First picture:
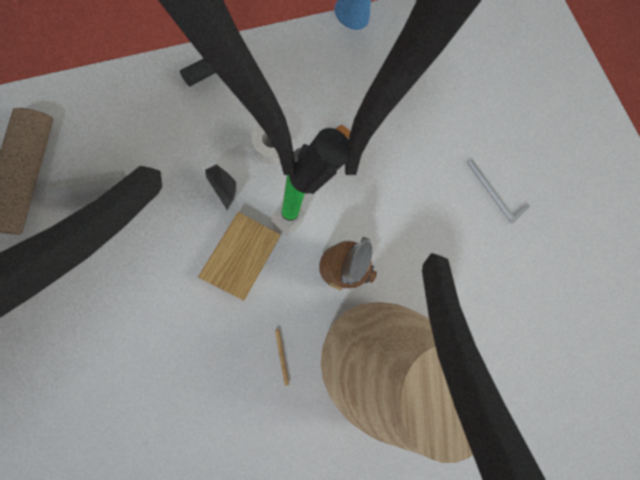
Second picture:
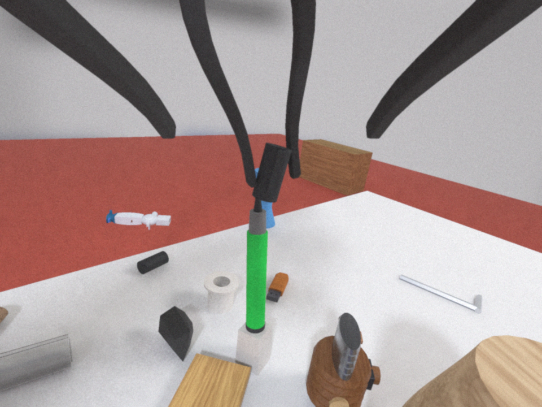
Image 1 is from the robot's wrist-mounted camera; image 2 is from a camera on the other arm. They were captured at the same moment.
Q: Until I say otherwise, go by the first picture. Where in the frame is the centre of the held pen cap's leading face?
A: (304, 178)
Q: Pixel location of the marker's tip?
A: (305, 146)
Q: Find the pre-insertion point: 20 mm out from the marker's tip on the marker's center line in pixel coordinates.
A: (311, 121)
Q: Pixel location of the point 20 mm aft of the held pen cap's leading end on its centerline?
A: (322, 158)
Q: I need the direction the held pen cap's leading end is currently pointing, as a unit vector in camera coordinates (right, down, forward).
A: [-0.40, 0.20, 0.89]
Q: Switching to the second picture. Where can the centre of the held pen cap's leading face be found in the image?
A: (264, 198)
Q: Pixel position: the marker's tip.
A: (258, 197)
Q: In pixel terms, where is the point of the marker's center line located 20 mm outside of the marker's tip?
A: (258, 166)
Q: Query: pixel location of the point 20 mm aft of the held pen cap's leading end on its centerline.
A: (273, 164)
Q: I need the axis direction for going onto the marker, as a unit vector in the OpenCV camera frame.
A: [-0.04, 0.94, 0.33]
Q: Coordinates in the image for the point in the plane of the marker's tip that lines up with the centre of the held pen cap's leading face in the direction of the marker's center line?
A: (264, 207)
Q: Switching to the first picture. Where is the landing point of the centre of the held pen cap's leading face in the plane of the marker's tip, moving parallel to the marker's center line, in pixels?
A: (302, 183)
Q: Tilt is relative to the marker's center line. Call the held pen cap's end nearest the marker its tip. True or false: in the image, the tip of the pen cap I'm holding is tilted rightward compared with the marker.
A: False
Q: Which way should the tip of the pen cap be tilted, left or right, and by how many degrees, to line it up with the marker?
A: Right, 14 degrees
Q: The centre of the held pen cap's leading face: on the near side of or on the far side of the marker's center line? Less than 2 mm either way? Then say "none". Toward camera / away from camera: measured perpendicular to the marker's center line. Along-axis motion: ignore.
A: Near side
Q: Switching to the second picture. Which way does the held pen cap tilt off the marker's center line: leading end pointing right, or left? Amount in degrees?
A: 14° left
